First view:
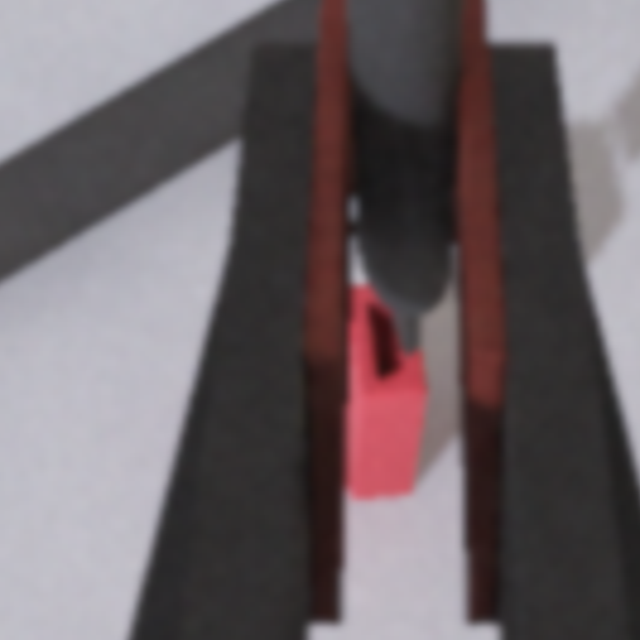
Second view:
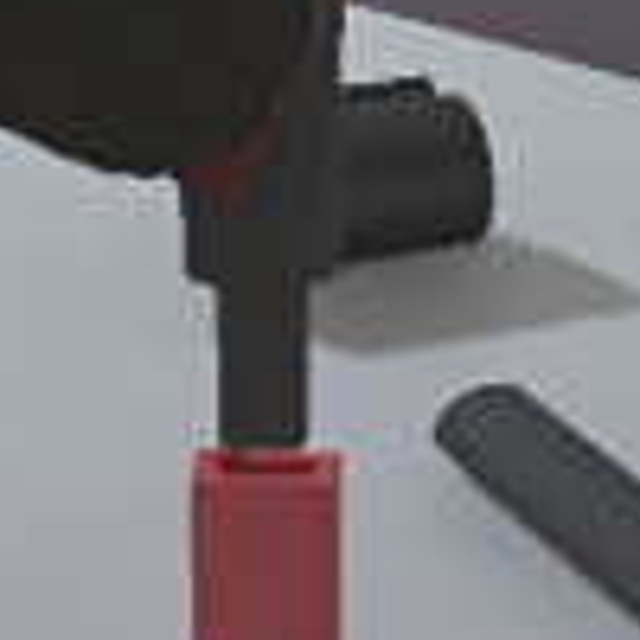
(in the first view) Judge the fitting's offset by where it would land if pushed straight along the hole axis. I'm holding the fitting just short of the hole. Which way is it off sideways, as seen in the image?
Right.
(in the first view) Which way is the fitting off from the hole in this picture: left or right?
right
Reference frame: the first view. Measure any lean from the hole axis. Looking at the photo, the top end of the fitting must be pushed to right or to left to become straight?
right
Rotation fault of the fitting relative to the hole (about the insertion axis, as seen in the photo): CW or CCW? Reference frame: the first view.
CCW
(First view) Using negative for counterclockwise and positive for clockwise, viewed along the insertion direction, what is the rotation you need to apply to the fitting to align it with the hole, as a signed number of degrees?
+7°
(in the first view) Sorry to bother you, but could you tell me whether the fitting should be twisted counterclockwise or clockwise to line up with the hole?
Clockwise
